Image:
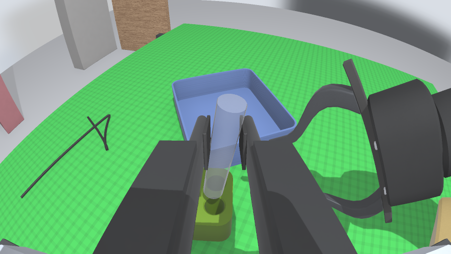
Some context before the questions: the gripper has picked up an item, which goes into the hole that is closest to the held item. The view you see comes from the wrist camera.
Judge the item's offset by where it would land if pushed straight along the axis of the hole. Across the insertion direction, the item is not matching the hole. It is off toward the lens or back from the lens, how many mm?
Back from the lens, 6 mm.
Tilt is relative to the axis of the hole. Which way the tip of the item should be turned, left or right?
It should be turned to the right.
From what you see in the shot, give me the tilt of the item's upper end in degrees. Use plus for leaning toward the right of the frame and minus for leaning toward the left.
9°
